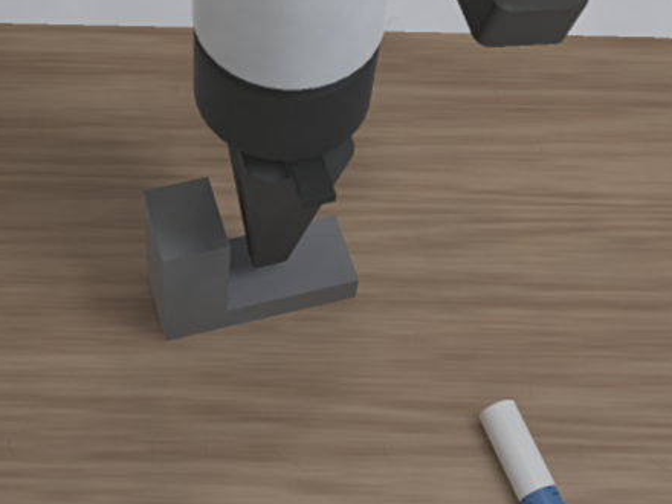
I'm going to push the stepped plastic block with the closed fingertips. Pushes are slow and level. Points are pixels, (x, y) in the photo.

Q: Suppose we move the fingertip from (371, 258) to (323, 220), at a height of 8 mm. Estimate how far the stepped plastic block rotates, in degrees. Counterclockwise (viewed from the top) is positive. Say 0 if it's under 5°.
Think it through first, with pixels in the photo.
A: In the photo, it goes mostly left.
The center of mass is at (218, 264). Projected to the push's height, it's at (217, 284).
The push's line passes above the center of mass.
Pushing left, above the center of mass, turns it counterclockwise.
Answer: 17
